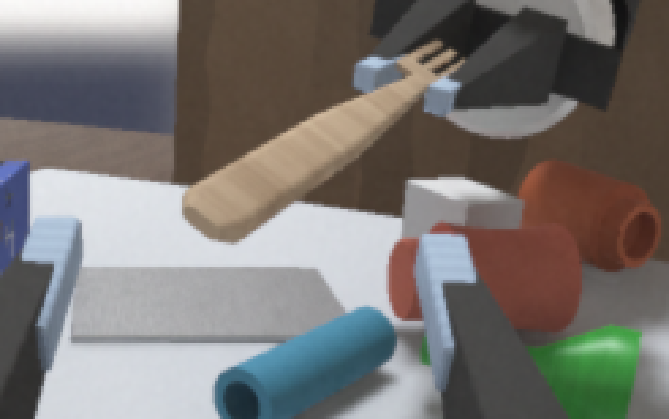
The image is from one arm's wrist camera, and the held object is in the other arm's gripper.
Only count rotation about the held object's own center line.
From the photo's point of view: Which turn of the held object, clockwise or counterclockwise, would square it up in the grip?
counterclockwise
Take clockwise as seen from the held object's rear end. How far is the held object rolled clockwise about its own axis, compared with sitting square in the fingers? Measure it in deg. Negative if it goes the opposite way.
-19
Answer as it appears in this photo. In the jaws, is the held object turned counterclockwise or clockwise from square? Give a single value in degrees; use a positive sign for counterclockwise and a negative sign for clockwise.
-19
